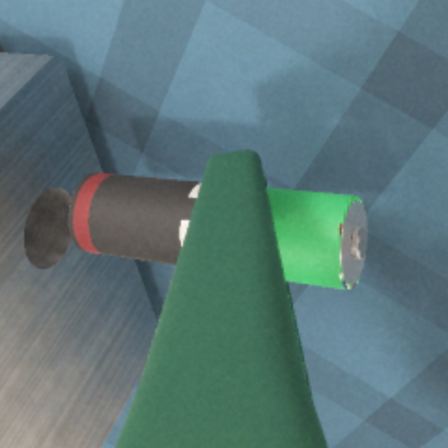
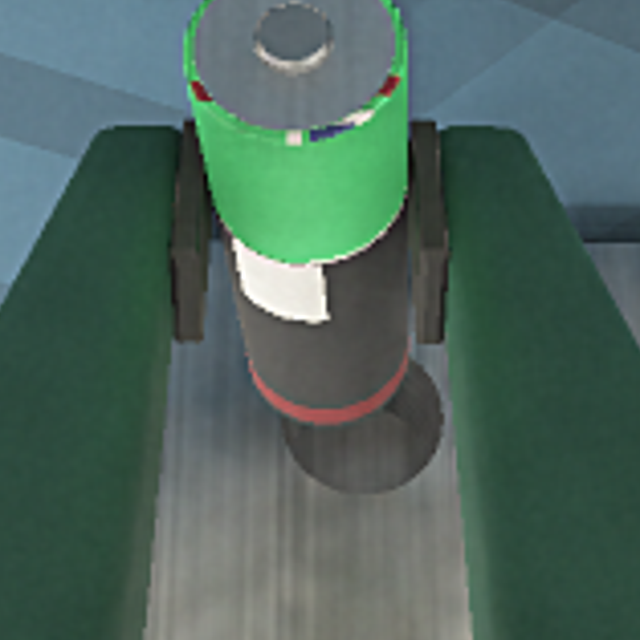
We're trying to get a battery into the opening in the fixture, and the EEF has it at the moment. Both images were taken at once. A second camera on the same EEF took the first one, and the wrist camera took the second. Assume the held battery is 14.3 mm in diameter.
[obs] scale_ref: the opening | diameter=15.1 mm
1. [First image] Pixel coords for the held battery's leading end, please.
(91, 211)
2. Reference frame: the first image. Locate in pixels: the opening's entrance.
(50, 227)
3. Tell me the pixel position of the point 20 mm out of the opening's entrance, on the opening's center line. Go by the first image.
(142, 244)
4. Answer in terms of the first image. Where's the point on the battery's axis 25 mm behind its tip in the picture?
(212, 225)
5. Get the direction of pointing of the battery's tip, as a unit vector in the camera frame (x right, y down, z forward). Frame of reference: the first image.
[-0.90, -0.01, 0.44]
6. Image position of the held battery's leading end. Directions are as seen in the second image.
(329, 353)
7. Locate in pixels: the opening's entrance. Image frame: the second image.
(362, 415)
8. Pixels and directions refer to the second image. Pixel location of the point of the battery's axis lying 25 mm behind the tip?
(314, 224)
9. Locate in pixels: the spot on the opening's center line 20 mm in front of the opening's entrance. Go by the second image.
(369, 329)
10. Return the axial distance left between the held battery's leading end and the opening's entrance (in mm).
8.6
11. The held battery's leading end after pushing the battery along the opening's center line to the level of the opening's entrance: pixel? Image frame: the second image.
(327, 389)
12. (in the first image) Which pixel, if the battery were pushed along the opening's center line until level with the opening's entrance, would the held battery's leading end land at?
(53, 205)
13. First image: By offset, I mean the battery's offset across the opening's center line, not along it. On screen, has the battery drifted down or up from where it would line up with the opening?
Up
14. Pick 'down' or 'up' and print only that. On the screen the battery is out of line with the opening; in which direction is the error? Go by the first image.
up
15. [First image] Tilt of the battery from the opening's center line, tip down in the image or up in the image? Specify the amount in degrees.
2.2° down
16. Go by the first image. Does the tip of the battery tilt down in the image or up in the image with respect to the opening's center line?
down
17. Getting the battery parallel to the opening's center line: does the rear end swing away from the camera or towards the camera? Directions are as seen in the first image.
away
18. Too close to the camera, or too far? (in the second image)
Too far.
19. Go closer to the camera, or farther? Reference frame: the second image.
Closer.
